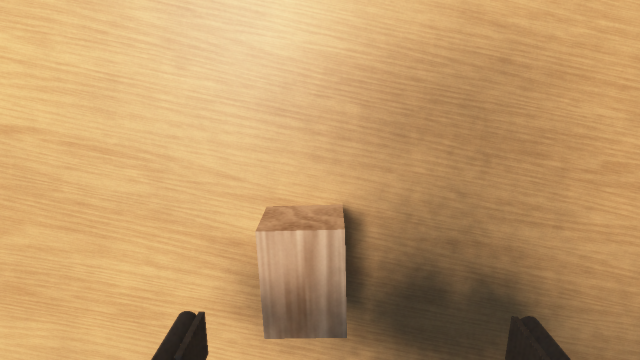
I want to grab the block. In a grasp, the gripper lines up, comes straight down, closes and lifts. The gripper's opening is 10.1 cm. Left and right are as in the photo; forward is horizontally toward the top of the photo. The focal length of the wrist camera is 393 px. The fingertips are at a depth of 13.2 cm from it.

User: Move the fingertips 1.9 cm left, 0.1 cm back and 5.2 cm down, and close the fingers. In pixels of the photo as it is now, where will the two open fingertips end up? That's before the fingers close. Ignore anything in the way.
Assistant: (199, 262) and (415, 265)

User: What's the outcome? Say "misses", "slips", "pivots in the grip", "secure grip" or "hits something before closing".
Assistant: secure grip

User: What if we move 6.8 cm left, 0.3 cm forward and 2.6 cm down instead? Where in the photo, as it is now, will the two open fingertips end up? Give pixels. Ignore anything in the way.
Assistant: (59, 282) and (308, 286)

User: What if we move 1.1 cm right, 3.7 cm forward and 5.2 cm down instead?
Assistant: (259, 184) and (490, 186)
